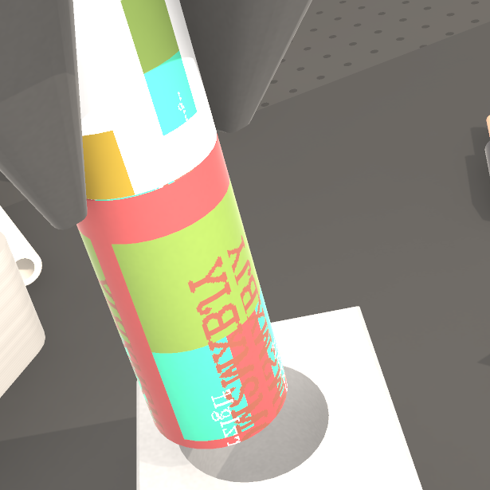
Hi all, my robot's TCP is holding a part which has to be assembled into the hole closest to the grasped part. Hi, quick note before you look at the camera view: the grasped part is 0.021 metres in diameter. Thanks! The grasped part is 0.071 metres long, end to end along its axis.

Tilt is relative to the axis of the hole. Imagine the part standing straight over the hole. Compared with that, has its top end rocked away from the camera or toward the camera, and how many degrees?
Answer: Away from the camera, 3 degrees.
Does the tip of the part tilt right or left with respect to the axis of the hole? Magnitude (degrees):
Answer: 2° right
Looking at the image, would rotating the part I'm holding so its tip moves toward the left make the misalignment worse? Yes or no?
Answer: No
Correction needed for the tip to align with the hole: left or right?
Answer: Right
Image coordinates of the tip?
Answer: (218, 396)
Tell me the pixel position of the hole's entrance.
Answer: (250, 418)
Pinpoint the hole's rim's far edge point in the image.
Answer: (235, 366)
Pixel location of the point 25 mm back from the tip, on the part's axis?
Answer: (174, 264)
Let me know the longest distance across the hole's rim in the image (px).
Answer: 154
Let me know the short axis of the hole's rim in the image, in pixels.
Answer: 117
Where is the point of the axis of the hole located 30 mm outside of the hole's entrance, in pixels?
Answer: (210, 267)
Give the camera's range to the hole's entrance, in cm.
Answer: 13.8 cm
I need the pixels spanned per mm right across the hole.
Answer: 6.5
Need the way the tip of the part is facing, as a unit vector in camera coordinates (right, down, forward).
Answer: [0.29, 0.84, 0.46]
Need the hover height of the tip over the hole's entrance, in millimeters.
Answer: 6.6
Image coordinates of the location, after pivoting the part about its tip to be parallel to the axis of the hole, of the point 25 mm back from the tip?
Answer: (181, 267)
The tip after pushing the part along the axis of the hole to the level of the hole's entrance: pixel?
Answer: (227, 426)
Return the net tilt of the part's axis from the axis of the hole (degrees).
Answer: 3
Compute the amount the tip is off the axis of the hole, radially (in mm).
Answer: 3.9
